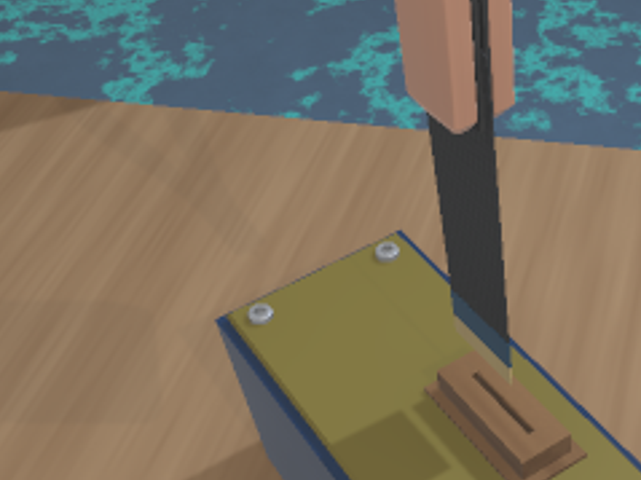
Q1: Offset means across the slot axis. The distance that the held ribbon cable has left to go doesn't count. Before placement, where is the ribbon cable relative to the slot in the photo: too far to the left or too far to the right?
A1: It's too far to the left.

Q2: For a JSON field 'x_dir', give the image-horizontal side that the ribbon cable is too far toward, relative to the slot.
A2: left

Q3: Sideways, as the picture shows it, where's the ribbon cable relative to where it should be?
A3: Too far left

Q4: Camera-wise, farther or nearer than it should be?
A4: Farther

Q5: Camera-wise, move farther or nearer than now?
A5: Nearer
